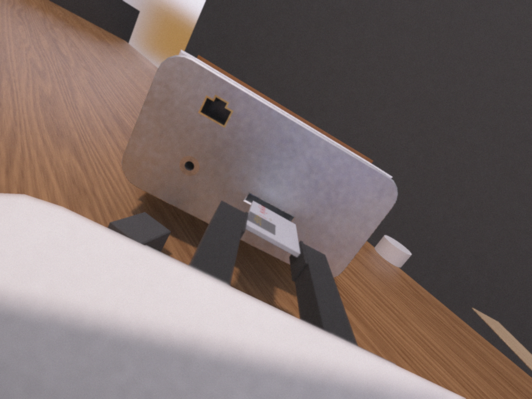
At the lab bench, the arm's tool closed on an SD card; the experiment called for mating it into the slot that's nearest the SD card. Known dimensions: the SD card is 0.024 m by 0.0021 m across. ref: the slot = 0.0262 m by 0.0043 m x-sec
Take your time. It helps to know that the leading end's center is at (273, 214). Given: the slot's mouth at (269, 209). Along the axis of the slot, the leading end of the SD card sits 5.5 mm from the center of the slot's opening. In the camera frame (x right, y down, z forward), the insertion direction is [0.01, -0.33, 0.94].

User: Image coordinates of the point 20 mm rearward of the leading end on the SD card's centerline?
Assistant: (272, 229)
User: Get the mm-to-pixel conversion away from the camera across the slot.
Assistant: 1.8
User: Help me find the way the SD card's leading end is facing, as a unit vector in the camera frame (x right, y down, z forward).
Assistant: [0.05, -0.27, 0.96]
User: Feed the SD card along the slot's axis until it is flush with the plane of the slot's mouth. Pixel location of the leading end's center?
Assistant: (273, 210)
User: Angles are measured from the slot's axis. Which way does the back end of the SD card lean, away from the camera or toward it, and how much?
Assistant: Toward the camera, 4 degrees.
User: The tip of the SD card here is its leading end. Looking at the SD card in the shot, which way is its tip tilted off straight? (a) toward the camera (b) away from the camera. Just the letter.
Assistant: b
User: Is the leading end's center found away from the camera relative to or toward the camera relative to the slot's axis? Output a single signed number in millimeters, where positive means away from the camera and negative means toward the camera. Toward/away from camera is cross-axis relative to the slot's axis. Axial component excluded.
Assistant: 1
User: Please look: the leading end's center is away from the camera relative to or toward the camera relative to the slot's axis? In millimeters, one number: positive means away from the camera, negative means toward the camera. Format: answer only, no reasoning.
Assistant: 1
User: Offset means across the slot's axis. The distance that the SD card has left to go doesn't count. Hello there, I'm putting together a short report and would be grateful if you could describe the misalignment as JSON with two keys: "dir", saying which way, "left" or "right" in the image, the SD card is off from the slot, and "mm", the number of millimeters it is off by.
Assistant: {"dir": "right", "mm": 2}
